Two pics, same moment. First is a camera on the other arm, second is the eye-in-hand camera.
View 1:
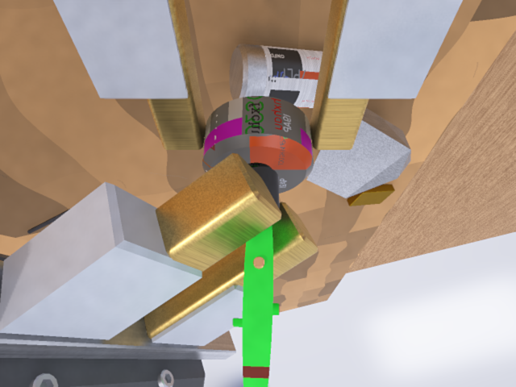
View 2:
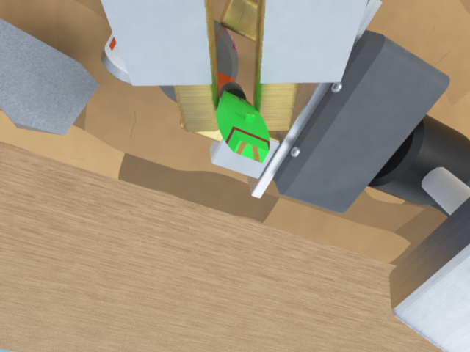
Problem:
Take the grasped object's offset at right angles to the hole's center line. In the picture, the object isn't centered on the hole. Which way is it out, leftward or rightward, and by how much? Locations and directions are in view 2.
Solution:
Rightward, 13 mm
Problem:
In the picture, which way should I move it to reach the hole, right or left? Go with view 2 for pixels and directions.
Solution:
left
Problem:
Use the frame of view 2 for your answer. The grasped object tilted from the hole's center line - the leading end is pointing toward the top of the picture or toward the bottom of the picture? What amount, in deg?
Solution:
Up, 1°
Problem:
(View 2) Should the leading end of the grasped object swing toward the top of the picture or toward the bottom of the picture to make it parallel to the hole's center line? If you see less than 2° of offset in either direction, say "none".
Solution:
none
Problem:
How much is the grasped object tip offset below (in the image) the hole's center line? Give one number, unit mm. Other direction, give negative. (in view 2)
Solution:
8
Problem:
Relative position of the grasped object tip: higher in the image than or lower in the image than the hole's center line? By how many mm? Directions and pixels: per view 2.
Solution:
Lower, 8 mm
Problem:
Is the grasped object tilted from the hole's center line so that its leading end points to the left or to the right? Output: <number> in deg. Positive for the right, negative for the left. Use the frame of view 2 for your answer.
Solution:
-6
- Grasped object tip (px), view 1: (261, 176)
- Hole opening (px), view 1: (256, 171)
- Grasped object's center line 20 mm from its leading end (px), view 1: (259, 249)
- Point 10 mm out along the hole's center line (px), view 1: (256, 200)
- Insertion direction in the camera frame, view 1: [0.00, -0.89, 0.46]
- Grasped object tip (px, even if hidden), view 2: (231, 93)
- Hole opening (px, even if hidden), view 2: (198, 66)
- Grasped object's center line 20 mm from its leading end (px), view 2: (237, 111)
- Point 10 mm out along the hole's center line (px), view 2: (195, 71)
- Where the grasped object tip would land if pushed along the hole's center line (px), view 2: (231, 86)
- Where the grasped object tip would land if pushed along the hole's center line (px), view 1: (261, 142)
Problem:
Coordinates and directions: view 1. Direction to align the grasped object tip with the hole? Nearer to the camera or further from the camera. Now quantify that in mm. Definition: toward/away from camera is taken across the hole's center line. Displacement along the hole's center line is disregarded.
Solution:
Further, 15 mm
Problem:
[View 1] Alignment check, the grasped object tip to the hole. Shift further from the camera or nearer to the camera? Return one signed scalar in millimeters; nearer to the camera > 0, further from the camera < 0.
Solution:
-15
